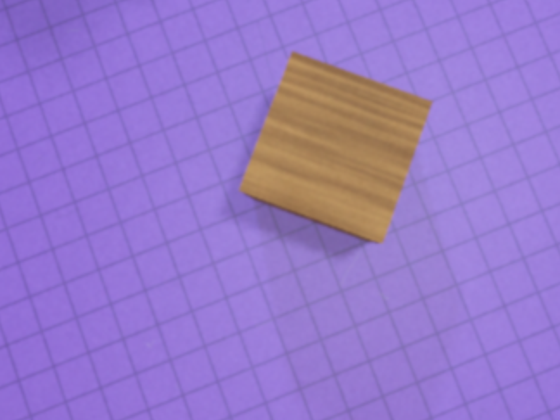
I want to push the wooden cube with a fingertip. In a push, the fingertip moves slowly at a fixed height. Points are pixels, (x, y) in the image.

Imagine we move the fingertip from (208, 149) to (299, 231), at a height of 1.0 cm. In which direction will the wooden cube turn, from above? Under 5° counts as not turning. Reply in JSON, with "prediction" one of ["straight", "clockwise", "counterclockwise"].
{"prediction": "counterclockwise"}
